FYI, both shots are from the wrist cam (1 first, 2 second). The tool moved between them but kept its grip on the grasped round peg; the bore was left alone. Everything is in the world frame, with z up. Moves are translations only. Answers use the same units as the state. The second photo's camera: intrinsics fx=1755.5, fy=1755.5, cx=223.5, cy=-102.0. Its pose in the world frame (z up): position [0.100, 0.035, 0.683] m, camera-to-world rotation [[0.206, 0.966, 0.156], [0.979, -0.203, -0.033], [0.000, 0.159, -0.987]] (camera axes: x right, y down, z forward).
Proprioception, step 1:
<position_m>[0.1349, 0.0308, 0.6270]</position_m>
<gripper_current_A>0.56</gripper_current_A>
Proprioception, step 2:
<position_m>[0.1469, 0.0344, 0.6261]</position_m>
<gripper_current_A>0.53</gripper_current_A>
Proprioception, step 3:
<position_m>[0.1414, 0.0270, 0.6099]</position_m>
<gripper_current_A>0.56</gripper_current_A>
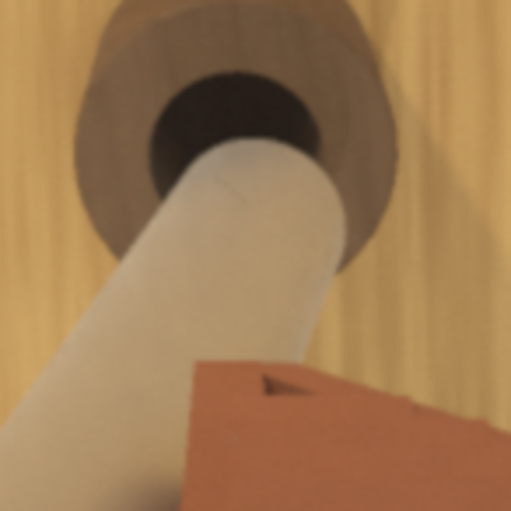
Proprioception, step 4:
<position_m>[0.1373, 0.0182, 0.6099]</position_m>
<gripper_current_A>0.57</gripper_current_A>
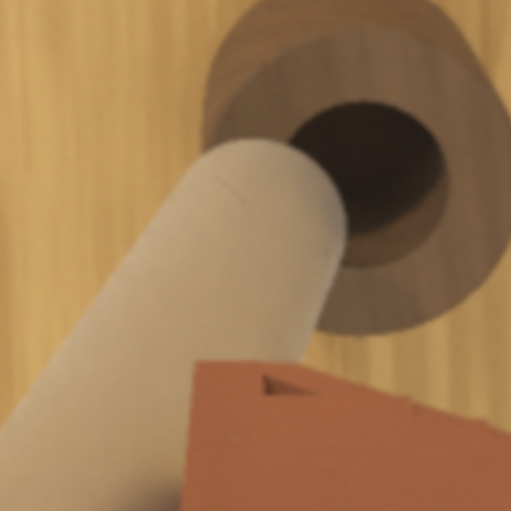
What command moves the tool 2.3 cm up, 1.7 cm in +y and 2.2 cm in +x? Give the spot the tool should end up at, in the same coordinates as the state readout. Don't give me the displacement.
[0.1593, 0.0352, 0.6329]

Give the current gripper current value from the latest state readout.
0.57 A
